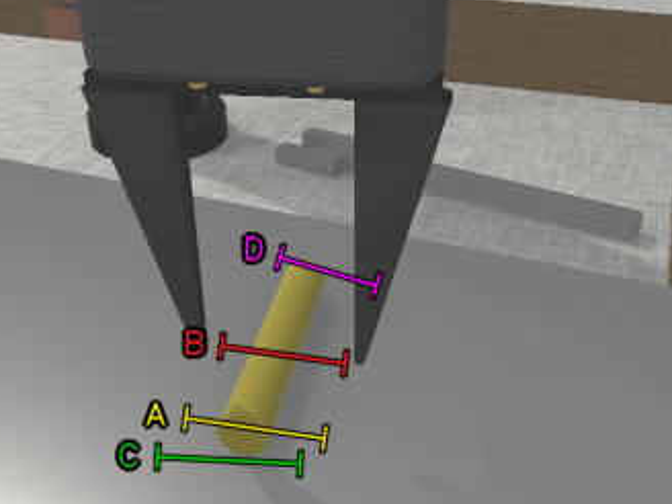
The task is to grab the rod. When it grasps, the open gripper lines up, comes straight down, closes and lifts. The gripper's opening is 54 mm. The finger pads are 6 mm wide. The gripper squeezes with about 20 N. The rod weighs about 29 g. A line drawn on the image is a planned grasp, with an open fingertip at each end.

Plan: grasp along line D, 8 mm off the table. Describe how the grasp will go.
The fingers miss it, and close on air.
